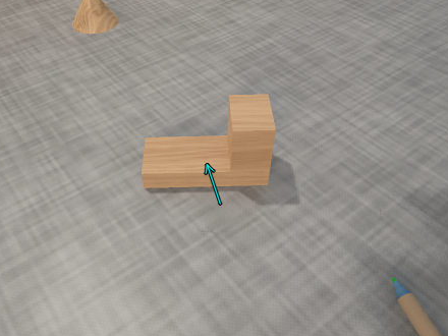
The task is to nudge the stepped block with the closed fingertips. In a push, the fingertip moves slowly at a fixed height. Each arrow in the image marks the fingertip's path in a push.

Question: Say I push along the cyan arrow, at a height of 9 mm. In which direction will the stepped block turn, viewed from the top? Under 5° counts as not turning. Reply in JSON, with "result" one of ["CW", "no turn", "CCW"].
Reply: {"result": "CW"}
